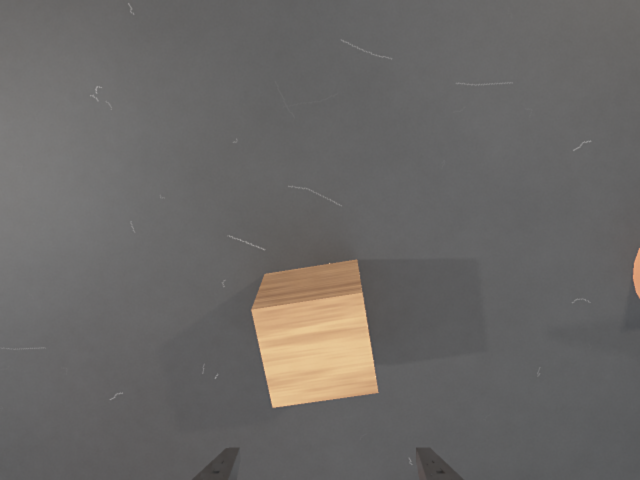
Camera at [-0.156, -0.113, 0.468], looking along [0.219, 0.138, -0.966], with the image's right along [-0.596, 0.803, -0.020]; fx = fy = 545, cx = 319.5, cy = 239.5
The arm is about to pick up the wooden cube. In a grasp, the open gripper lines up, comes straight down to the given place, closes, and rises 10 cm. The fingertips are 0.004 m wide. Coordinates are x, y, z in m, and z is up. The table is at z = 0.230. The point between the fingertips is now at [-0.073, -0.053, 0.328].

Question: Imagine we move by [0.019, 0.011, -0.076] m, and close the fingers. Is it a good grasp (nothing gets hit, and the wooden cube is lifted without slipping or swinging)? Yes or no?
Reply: No

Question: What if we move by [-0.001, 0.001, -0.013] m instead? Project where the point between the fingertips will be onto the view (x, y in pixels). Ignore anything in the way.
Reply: [333, 427]

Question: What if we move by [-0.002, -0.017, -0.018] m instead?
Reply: [289, 386]
